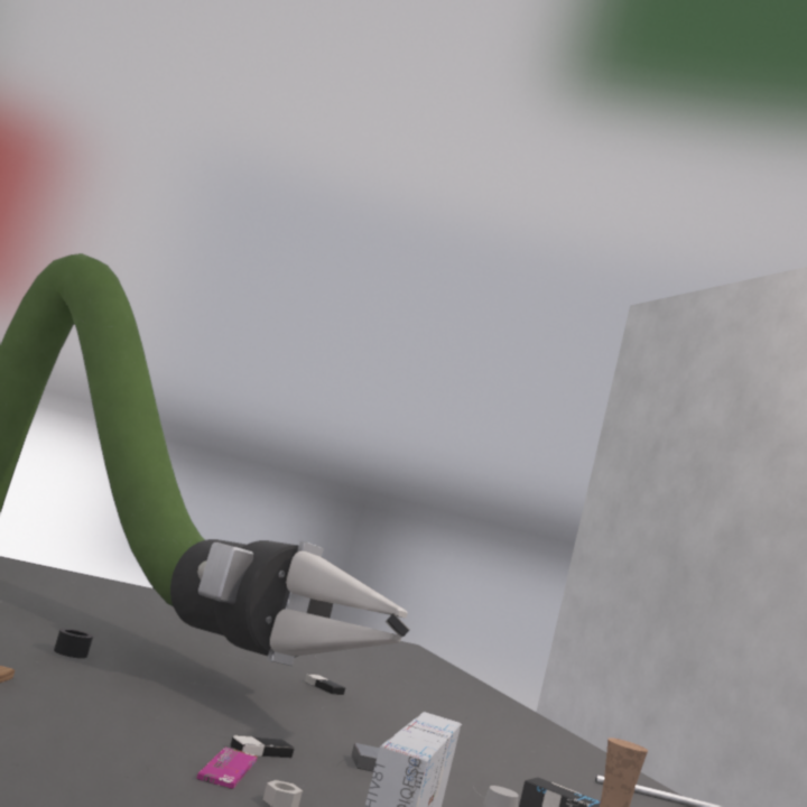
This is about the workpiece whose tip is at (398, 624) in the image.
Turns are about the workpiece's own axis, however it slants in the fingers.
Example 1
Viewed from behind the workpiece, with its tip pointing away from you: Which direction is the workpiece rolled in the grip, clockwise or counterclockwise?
Counterclockwise
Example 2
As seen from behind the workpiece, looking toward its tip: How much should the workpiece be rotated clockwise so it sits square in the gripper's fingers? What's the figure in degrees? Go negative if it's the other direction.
30
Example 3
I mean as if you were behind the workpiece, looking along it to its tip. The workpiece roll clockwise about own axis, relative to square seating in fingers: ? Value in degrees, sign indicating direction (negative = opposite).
-30
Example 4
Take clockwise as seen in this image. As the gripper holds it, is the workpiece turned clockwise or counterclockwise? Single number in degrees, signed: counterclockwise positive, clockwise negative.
-30
